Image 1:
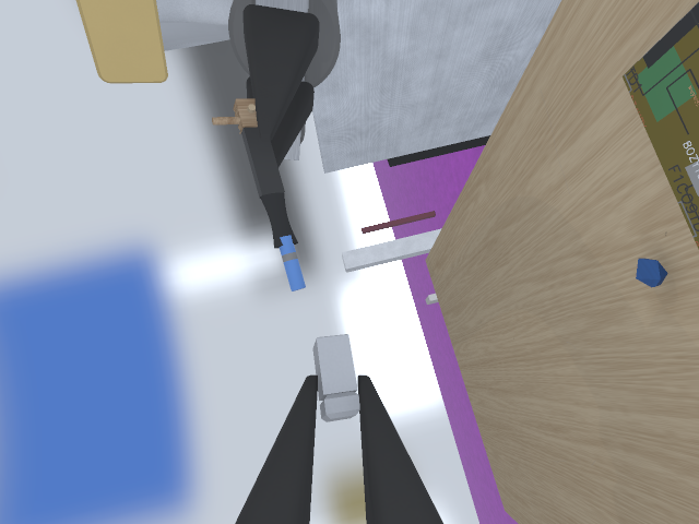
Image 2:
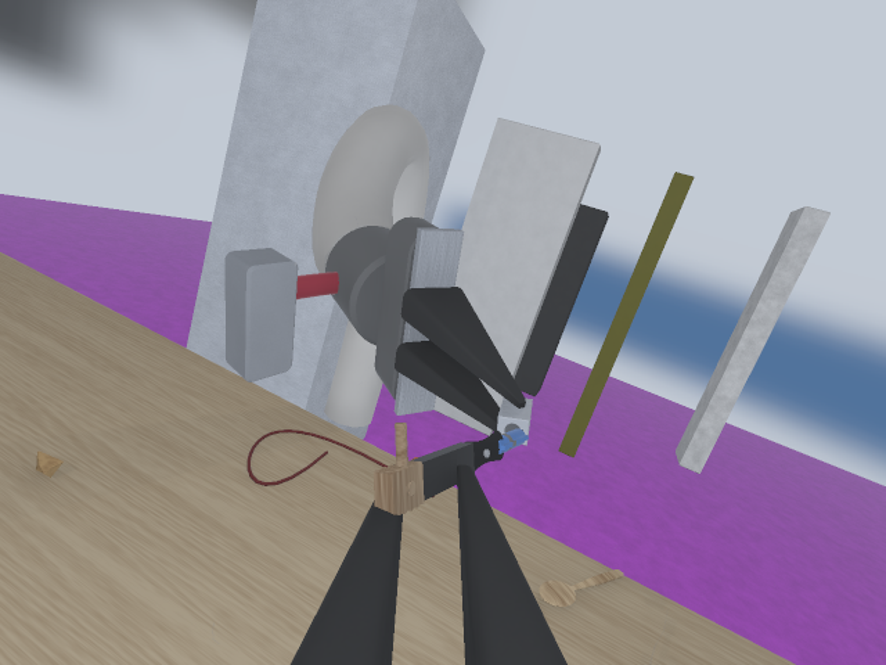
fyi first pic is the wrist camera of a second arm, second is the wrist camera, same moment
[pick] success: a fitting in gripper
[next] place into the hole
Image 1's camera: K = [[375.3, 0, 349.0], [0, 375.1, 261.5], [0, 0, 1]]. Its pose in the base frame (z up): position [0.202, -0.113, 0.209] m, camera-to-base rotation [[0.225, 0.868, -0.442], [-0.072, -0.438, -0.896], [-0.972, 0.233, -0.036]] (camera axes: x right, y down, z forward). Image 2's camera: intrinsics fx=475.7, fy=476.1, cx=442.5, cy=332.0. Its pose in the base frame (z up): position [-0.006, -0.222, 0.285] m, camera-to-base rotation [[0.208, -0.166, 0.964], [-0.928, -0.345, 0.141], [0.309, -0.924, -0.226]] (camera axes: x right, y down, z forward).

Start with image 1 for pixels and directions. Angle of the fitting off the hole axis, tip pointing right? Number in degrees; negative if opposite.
+9

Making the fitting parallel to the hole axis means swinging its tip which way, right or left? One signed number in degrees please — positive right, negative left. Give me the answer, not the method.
-9

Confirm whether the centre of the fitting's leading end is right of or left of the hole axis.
left

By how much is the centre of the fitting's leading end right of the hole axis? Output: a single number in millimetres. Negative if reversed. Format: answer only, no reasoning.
-8.3

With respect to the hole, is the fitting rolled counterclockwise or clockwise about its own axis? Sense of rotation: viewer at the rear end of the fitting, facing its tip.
counterclockwise

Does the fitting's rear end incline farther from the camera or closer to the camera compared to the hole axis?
closer

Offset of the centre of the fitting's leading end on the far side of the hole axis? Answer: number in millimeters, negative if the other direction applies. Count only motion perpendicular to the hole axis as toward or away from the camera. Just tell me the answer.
+2.1
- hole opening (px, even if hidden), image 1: [330, 340]
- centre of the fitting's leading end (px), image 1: [298, 289]
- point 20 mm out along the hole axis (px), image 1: [322, 285]
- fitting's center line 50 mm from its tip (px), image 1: [261, 157]
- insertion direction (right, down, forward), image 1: [0.16, 0.88, -0.44]
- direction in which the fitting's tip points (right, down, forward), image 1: [0.28, 0.96, -0.07]
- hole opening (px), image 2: [512, 431]
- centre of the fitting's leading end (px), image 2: [518, 436]
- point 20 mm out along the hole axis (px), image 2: [507, 455]
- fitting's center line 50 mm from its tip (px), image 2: [439, 470]
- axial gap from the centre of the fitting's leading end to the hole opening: 20.5 mm
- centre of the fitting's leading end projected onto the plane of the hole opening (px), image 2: [523, 412]
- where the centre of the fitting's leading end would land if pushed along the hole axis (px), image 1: [305, 346]

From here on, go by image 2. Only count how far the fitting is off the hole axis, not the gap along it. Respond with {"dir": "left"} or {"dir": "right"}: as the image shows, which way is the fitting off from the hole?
{"dir": "right"}
